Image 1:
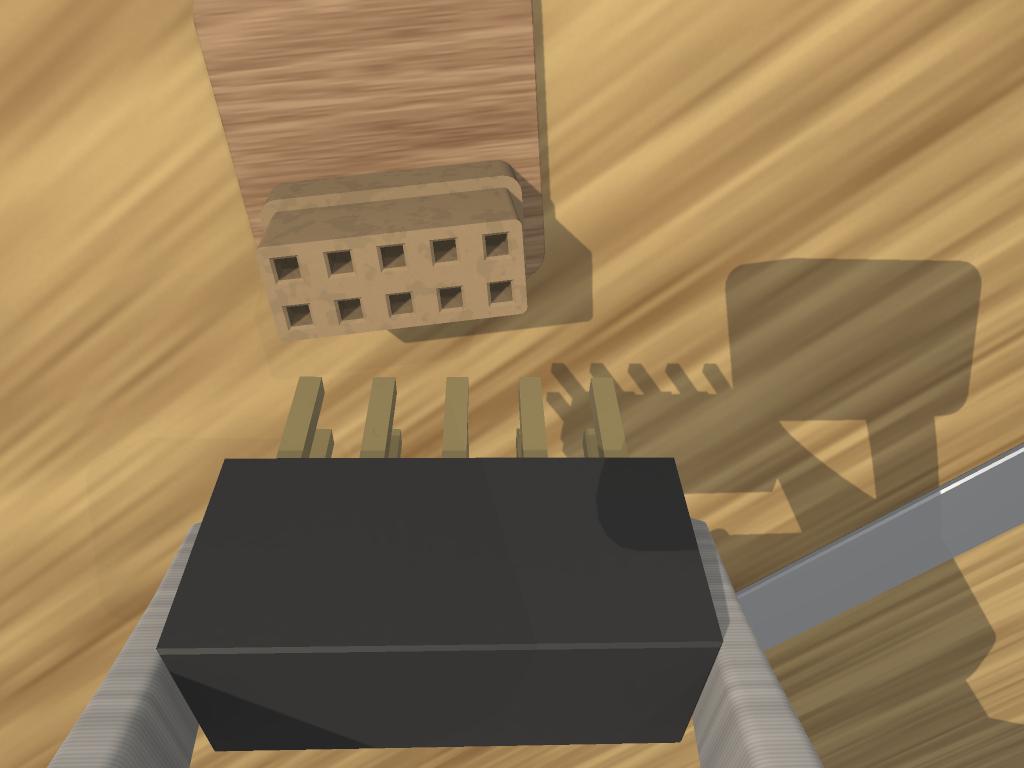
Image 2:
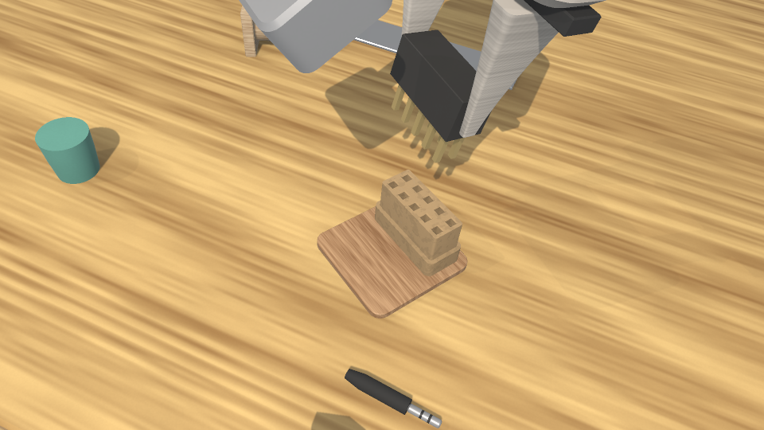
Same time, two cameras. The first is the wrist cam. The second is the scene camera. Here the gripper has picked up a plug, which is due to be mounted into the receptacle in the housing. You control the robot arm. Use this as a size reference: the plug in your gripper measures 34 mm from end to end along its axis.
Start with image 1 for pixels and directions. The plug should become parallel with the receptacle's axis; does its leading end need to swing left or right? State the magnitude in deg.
Left, 4°
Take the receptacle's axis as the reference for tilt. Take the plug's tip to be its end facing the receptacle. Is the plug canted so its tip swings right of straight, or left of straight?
Right
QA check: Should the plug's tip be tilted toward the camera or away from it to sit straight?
The tip should be tilted 9° away from the camera.
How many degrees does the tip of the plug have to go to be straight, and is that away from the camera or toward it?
9°, away from the camera
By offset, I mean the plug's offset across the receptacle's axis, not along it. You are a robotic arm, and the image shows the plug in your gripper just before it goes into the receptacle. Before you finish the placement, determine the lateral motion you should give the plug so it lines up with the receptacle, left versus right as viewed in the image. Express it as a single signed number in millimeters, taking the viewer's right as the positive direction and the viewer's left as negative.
-8 mm
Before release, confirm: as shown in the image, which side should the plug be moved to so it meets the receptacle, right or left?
Left
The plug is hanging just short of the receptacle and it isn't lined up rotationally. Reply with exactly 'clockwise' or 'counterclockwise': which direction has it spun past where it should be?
clockwise
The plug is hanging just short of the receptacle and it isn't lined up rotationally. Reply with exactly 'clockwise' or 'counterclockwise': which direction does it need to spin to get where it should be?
counterclockwise
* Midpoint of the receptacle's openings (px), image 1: [397, 282]
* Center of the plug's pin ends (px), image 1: [458, 411]
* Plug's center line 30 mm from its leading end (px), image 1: [449, 656]
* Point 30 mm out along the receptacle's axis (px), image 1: [392, 384]
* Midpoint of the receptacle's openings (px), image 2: [421, 202]
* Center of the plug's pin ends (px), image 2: [422, 131]
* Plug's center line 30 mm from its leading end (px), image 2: [446, 72]
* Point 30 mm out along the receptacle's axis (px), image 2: [430, 154]
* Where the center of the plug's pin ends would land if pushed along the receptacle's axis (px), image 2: [412, 191]
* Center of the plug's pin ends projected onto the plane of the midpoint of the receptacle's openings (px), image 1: [446, 281]
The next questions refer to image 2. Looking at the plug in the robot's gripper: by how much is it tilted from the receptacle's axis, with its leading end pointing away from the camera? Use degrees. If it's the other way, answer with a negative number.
-2
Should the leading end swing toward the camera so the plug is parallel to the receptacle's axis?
No
